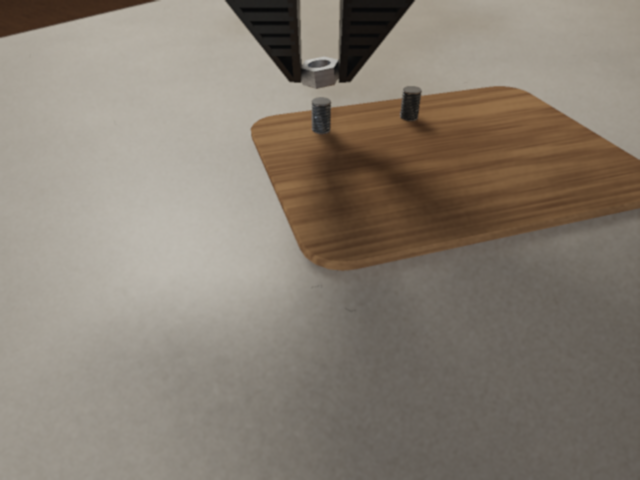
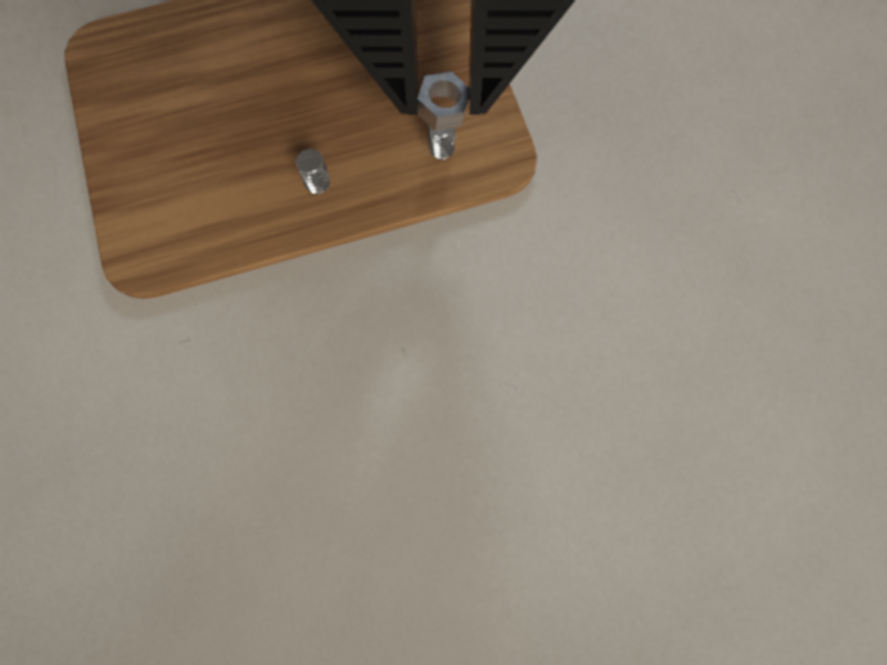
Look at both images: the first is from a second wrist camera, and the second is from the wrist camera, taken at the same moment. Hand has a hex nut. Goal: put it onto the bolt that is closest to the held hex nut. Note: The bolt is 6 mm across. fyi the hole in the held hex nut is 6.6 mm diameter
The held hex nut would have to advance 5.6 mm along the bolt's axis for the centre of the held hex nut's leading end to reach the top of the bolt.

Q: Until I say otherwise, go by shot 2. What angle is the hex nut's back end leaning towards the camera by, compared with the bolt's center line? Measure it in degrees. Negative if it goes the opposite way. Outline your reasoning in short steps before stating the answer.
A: Leading end at (441, 109)
10 mm back along its center line: (447, 78)
If it were straight, that would be at (441, 78)
The difference has a component of 0.2 px away from the camera
At about 4.43 px/mm, that's 0.2 / 4.43 = 0.0 mm
Its back end leans asin(0.0 / 10) = 0° that way
Answer: 0
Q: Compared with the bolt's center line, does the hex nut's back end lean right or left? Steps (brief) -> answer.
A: Leading end at (441, 109)
10 mm back along its center line: (447, 78)
If it were straight, that would be at (441, 78)
The difference has a component of 5.7 px right
At about 5.2 px/mm, that's 5.7 / 5.2 = 1.1 mm
Its back end leans asin(1.1 / 10) = 6° that way, so its leading end points left
Answer: right
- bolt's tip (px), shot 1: (321, 100)
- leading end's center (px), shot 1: (321, 81)
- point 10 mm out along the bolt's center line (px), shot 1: (321, 66)
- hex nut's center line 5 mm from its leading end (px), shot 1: (319, 64)
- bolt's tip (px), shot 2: (441, 124)
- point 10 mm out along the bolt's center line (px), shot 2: (441, 95)
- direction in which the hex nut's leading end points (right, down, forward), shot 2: [-0.11, 0.29, 0.95]
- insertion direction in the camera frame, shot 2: [0.00, 0.28, 0.96]
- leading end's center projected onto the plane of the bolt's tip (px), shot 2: (442, 125)
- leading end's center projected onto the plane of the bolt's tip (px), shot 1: (321, 100)
